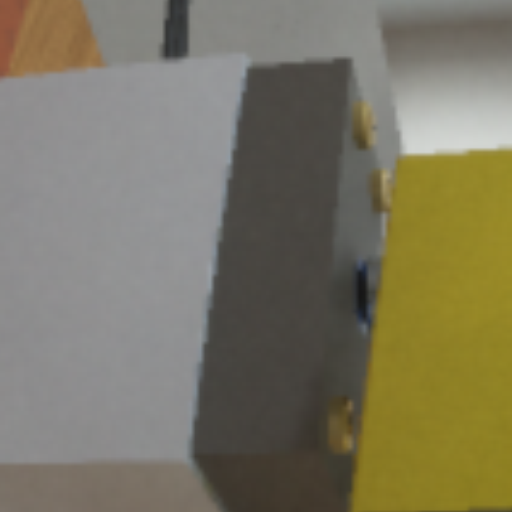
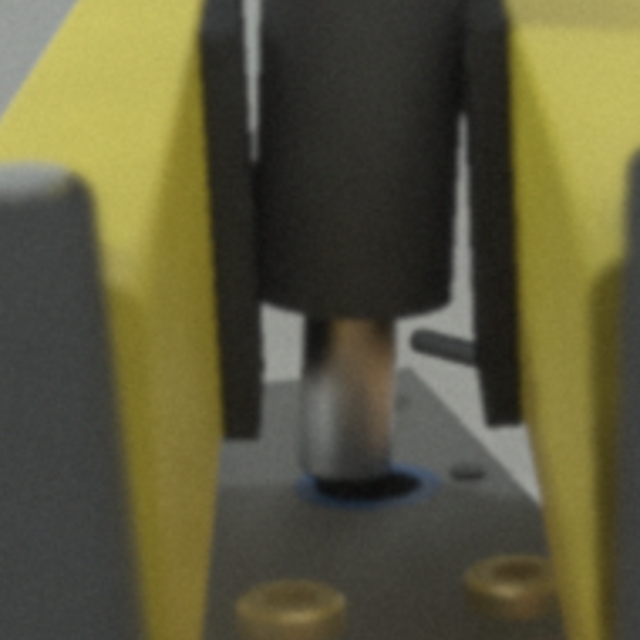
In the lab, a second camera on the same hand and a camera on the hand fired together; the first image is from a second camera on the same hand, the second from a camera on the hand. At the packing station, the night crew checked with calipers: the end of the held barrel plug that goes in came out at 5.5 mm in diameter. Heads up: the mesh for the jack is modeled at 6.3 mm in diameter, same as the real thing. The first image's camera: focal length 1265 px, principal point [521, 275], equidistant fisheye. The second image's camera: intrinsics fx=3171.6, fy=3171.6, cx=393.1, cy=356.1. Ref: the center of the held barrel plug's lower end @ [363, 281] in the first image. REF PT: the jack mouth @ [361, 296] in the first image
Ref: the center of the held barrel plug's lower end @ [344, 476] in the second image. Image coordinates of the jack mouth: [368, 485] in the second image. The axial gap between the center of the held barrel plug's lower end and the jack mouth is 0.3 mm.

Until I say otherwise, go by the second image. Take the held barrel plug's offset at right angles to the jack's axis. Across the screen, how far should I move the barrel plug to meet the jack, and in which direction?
1.4 mm to the right

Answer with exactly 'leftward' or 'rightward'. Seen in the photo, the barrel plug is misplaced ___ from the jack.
leftward

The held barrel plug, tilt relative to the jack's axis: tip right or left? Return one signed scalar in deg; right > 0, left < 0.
-4

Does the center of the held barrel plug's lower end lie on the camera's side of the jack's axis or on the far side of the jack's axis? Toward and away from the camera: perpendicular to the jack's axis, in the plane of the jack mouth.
far side
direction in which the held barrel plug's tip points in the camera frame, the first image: [-1.00, 0.00, 0.01]
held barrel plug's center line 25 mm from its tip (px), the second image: [361, 51]
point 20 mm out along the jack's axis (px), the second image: [357, 146]
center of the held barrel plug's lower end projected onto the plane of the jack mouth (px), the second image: [344, 481]
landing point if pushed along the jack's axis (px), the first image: [360, 281]
